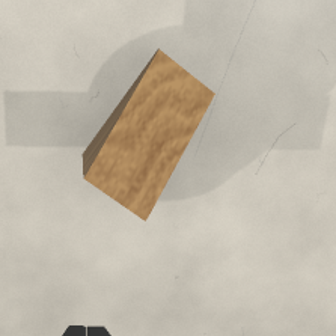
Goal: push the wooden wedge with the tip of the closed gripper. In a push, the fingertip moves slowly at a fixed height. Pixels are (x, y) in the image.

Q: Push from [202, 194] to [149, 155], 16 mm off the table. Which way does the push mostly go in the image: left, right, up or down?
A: left

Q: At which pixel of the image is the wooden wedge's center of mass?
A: [138, 145]

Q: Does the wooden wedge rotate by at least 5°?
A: No
